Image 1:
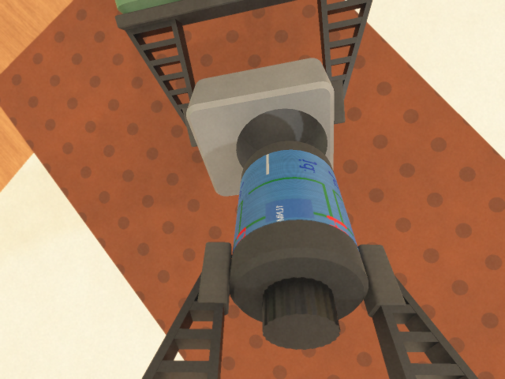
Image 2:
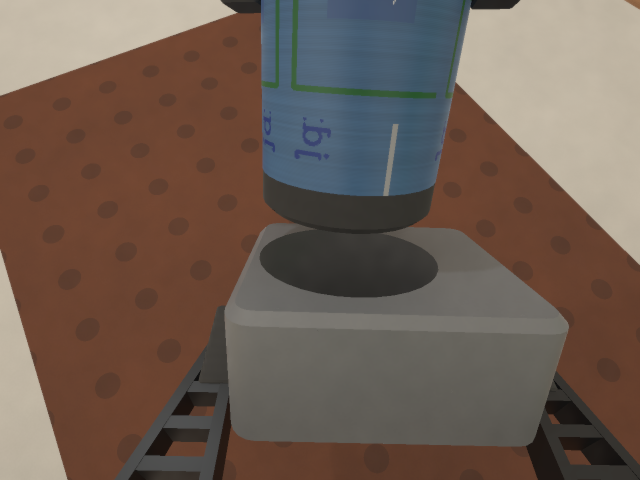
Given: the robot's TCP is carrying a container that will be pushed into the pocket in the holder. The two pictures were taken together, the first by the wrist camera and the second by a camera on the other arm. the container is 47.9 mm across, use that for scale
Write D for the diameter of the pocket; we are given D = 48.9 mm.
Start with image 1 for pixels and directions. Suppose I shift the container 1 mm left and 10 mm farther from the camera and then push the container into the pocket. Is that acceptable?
Not yet. That move goes the wrong way. Swing the container's back end 5.5° farther from the camera, pivoting on its leading end. Move the container 1 mm left and 10 mm closer to the camera. Then slide it straight in.
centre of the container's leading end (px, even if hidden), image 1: (286, 178)
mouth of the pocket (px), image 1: (281, 150)
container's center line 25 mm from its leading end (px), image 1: (289, 211)
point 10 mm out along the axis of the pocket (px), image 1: (282, 161)
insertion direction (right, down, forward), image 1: [0.01, -0.69, 0.72]
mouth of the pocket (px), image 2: (347, 255)
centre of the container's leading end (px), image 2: (345, 203)
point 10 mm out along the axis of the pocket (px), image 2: (349, 221)
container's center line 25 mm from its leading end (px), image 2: (353, 114)
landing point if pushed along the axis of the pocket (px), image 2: (342, 243)
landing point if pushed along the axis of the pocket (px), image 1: (284, 164)
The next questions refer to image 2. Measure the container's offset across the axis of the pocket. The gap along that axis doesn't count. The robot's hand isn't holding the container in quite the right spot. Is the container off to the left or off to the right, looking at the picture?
It's off to the left.
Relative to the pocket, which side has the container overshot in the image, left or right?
Left
